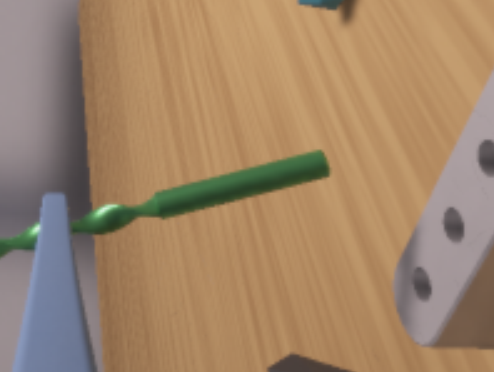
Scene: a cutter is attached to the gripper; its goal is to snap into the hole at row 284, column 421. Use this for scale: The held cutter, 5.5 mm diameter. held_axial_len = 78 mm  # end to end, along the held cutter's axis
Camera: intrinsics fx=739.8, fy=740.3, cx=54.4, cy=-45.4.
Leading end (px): (326, 162)
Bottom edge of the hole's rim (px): (424, 302)
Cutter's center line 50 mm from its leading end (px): (86, 224)
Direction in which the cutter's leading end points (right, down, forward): [0.95, -0.29, -0.13]
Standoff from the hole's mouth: 16.6 mm
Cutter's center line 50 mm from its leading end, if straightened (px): (76, 151)
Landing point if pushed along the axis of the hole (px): (407, 166)

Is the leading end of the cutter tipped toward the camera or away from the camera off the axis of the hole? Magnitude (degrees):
Toward, 18°

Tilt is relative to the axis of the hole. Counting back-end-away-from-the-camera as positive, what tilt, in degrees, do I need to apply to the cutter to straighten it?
-18 degrees

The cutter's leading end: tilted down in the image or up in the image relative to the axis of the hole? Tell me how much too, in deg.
Up, 16°

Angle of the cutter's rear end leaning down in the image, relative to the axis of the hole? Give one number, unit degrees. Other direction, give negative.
16

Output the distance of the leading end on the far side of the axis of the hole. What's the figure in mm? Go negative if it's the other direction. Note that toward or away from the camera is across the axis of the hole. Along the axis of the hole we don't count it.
0.3
